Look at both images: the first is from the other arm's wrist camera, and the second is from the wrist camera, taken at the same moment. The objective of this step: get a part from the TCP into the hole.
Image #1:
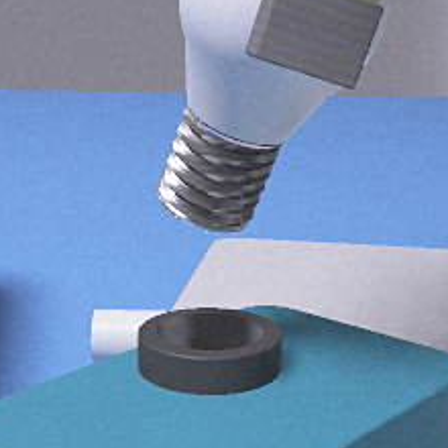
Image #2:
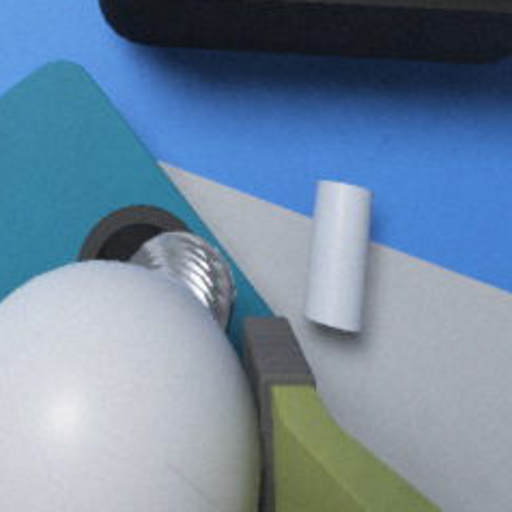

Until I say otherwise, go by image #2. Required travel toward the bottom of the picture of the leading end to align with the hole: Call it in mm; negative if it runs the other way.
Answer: 0.4
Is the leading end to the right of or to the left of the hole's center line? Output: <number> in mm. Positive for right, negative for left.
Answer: 9.7
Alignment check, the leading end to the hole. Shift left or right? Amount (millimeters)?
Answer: Left, 9.7 mm
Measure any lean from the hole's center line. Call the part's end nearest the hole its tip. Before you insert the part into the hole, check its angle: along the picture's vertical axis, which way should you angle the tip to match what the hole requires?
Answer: Down
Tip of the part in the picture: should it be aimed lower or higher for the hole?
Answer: lower
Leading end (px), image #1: [202, 207]
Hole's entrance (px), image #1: [209, 330]
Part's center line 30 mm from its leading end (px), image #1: [243, 101]
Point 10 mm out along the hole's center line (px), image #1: [210, 294]
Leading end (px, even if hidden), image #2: [182, 284]
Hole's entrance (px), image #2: [141, 274]
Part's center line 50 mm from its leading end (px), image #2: [110, 413]
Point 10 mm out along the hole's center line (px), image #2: [141, 278]
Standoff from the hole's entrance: 30.4 mm
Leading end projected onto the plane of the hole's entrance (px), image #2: [175, 272]
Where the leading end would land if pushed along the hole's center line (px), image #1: [201, 318]
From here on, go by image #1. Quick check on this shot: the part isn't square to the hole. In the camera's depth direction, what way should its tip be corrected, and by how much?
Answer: Toward the camera, 15°
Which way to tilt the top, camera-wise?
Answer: Away from the camera.
